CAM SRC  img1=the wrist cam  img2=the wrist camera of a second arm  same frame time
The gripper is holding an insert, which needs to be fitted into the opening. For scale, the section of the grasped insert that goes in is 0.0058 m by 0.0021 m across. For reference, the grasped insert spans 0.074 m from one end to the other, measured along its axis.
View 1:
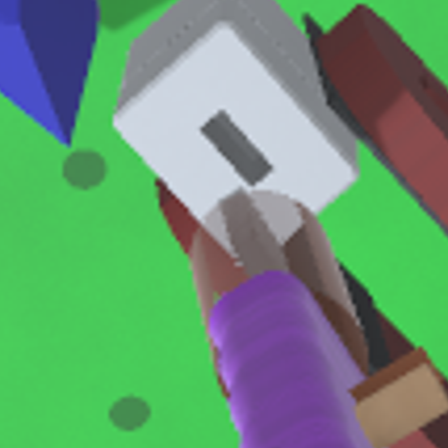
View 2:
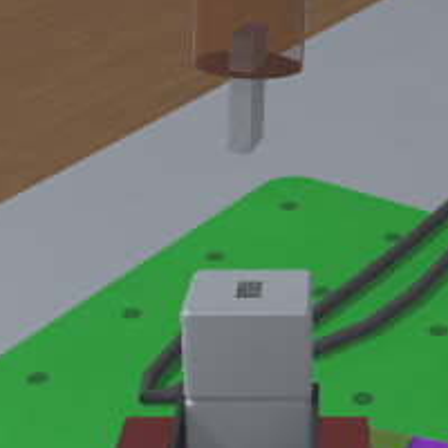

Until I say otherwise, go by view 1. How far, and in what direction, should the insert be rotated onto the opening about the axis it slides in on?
10 degrees counterclockwise
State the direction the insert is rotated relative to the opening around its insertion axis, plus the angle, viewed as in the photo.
clockwise, 10°
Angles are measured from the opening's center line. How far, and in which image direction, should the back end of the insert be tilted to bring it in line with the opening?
7° to the left
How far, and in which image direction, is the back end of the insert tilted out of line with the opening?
7° to the right
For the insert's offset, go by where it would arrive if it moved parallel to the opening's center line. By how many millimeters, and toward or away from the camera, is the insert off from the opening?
1 mm away from the camera.
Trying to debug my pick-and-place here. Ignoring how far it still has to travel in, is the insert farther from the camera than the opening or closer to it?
Farther
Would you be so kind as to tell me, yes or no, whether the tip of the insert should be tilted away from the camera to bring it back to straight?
Yes
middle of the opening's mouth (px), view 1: [237, 149]
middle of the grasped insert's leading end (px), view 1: [250, 224]
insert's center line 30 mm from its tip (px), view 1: [300, 391]
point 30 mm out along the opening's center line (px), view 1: [227, 273]
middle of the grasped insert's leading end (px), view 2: [245, 145]
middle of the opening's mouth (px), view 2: [249, 289]
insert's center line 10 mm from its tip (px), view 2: [249, 36]
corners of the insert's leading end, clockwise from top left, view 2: [241, 136], [263, 138], [249, 155], [227, 152]
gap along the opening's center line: 14 mm
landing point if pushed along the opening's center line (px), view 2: [249, 294]
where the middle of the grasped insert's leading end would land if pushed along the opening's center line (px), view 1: [253, 167]
